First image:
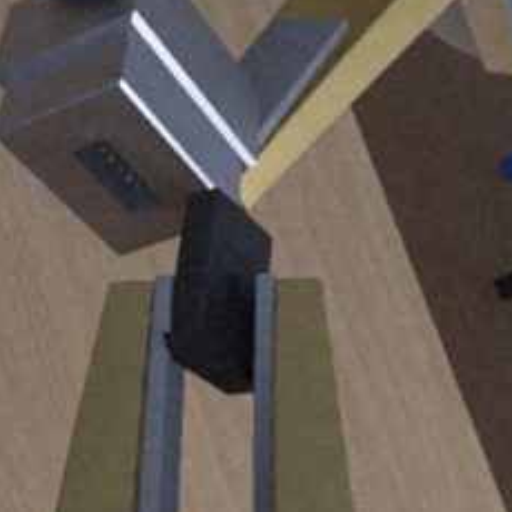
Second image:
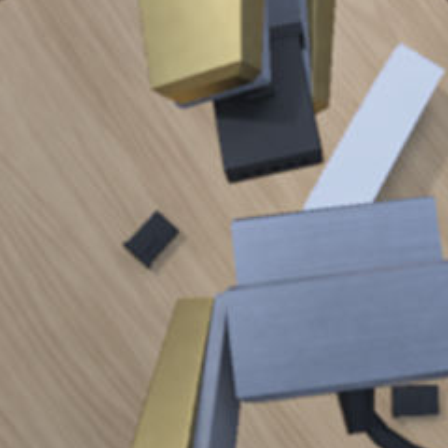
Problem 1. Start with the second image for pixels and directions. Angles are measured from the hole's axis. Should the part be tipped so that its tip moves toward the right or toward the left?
Its tip should move toward the left.

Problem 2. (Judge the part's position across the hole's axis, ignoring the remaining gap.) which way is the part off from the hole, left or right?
left

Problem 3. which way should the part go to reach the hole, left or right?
right

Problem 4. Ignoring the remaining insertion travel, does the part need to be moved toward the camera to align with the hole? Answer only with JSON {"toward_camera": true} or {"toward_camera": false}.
{"toward_camera": false}

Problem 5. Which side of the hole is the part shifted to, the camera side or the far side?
The camera side, 11.8 mm.

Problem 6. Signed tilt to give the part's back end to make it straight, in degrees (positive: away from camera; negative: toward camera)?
-9°

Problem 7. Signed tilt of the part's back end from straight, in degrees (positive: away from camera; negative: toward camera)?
+9°

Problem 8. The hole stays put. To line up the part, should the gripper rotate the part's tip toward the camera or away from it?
Rotate the tip 9° away from the camera.
